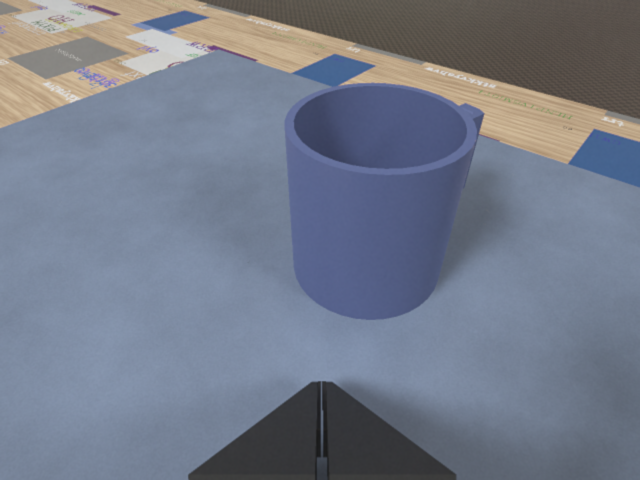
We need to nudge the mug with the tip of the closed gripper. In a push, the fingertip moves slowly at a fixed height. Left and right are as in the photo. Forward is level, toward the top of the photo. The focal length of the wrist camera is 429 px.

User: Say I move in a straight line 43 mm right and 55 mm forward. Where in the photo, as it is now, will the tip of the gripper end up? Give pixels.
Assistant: (418, 276)

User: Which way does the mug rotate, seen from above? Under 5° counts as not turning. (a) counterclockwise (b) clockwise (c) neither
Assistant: a

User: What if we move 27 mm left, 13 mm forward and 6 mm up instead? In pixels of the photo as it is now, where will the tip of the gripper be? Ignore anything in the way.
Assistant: (249, 351)

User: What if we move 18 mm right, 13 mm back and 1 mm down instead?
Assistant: (375, 429)
